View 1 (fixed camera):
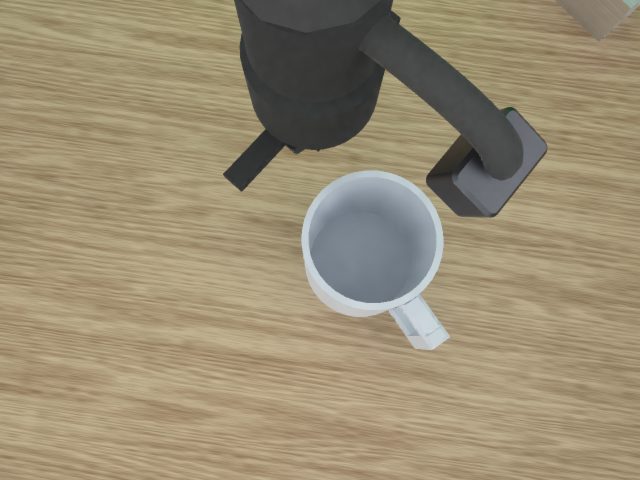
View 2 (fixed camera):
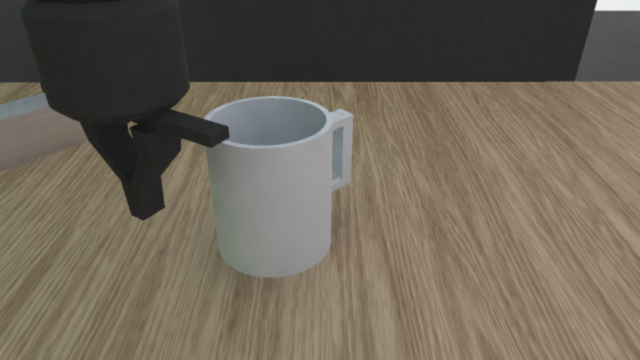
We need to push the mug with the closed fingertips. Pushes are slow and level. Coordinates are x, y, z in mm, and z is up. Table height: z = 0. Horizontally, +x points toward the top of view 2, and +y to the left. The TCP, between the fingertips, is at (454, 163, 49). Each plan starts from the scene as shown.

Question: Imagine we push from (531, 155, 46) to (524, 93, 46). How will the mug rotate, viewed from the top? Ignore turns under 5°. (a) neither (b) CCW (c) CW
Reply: c

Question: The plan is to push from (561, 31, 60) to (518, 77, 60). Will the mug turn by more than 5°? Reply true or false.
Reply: false

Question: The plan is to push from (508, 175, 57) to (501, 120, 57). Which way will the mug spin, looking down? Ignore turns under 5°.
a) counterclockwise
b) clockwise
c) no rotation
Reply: c

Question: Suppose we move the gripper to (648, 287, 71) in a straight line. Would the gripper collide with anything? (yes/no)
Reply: no
